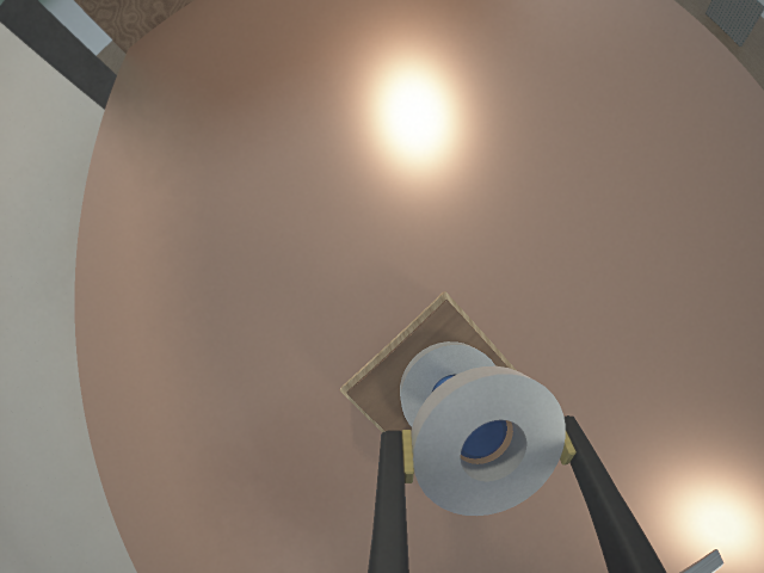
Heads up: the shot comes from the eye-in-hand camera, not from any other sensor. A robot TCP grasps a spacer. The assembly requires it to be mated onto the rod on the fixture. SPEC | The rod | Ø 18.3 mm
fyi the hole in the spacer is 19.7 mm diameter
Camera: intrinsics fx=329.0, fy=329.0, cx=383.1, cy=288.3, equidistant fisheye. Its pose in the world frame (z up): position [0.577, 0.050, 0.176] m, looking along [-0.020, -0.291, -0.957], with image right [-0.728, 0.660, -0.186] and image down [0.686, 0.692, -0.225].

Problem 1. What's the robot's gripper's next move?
It's lined up and straight, so slide it straight on.

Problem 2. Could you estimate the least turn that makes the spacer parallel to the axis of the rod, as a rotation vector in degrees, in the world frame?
[0, 0, 0]

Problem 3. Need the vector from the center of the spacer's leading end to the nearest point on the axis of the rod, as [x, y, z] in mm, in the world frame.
[0.2, -0.4, 0.1]

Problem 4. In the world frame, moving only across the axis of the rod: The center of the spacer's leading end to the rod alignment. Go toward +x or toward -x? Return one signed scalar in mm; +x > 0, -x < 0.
0.2

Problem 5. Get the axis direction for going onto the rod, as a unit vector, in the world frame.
[0.00, -0.27, -0.96]
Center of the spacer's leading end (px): (483,436)
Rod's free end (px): (481,436)
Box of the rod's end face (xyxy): [459, 415, 503, 456]
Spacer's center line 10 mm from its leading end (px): (493,450)
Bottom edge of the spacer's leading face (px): (477,496)
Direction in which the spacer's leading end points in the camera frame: [0.00, 0.03, 1.00]
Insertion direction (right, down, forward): [0.00, 0.03, 1.00]

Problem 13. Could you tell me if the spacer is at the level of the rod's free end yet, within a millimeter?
Yes
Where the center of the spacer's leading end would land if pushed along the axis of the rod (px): (483,436)
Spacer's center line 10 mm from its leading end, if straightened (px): (493,450)
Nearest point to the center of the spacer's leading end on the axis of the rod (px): (482,436)
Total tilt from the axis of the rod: 0°
